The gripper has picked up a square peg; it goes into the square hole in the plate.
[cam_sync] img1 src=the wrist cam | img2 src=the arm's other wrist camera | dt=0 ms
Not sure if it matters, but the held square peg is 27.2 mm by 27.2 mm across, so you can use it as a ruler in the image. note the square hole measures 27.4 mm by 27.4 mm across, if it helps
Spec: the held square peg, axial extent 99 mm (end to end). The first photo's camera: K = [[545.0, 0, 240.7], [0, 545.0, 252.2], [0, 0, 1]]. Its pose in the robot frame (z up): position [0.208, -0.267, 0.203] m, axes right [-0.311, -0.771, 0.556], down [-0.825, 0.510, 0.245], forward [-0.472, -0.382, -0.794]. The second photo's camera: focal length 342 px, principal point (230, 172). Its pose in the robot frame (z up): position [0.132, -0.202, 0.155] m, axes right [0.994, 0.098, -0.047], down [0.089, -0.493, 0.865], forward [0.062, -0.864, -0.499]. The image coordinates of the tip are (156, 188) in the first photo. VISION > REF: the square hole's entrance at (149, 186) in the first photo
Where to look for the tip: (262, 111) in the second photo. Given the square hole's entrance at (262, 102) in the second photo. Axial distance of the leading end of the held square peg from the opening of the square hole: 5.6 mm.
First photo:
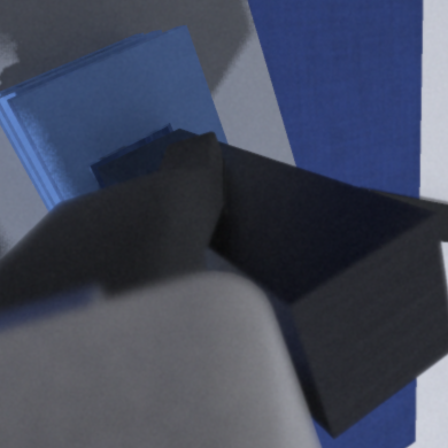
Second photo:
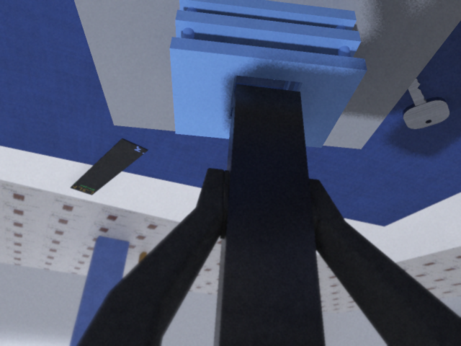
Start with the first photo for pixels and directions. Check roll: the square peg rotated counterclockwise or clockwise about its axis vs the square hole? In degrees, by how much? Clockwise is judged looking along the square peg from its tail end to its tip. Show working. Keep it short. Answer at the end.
Across its tip, its midline runs from (116, 209) to (195, 169)
Matched to the square hole, that would run from (116, 209) to (195, 169)
So it's rolled about 0°
So: 0 deg
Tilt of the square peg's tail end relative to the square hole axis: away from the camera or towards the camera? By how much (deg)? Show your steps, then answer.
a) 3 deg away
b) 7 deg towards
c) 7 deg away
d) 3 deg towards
If it were straight, the square peg would be seen about 27° from end-on
It's seen about 24° from end-on
Its tail end leans 27 - 24 = 3° towards the camera, so its tip points away from the camera
So: d
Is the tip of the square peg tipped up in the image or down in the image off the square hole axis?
up
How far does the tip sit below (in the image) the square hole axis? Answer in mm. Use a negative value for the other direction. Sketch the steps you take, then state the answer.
Tip at (156, 188), square hole at (149, 186)
Gap along the axis ≈ 5.6 mm
Pushed straight in, it lands at (149, 185)
Its miss has a component of 0.1 px up in the image
Scale that way ≈ 3.23 px/mm
Offset = 0.1 / 3.23 = 0.0 mm
So: 0.0
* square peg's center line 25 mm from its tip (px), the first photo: (189, 209)
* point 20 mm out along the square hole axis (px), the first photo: (178, 196)
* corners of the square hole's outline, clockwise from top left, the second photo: (236, 76), (300, 83), (285, 123), (230, 117)
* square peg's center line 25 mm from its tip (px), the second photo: (262, 154)
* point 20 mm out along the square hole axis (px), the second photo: (262, 137)
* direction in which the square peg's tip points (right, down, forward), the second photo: [0.05, -0.81, 0.59]
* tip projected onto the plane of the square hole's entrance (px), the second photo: (262, 102)
